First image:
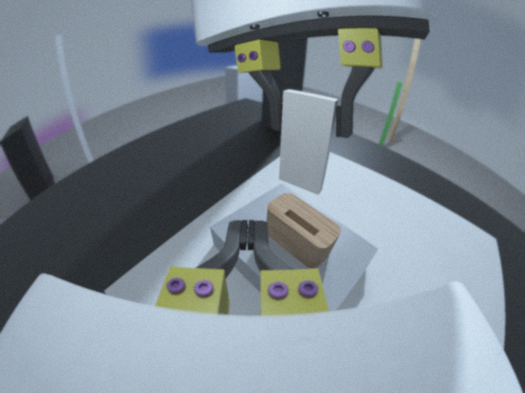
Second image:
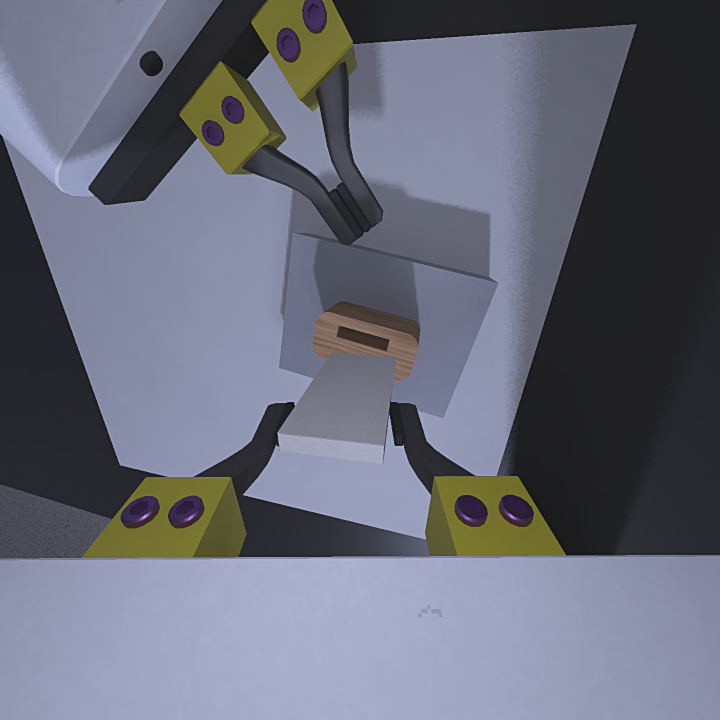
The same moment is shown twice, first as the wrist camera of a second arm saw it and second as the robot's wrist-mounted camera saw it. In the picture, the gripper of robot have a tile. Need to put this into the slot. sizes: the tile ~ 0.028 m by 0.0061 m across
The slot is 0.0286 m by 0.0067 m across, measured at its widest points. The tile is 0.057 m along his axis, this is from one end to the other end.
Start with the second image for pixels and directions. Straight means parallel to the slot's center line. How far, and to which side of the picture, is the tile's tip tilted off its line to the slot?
4° to the left
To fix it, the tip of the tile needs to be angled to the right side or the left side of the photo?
It needs to be angled to the right side.
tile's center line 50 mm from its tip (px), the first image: (309,107)
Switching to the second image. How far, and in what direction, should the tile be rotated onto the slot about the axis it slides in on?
11 degrees clockwise
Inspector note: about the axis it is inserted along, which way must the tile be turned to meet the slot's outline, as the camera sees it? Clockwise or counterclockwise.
clockwise
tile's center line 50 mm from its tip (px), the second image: (335,431)
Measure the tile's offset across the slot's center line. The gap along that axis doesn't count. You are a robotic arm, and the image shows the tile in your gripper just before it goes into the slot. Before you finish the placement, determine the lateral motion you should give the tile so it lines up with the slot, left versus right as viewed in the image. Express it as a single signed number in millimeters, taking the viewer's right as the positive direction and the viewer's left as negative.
-7 mm
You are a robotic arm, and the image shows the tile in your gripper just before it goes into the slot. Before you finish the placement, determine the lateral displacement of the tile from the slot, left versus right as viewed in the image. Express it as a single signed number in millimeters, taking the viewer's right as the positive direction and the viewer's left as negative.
+7 mm
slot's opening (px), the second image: (362,338)
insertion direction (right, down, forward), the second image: [0.22, -0.38, 0.90]
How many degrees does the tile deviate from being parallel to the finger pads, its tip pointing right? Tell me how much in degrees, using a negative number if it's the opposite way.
10
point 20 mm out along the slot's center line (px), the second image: (353,351)
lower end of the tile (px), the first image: (300,184)
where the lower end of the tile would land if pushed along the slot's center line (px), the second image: (375,338)
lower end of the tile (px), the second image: (363,361)
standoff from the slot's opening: 32 mm
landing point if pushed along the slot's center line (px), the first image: (292,218)
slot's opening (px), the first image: (301,222)
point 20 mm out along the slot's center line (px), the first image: (307,202)
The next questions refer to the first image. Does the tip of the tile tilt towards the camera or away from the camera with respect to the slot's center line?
towards
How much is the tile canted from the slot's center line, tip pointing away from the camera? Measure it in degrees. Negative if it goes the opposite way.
-2
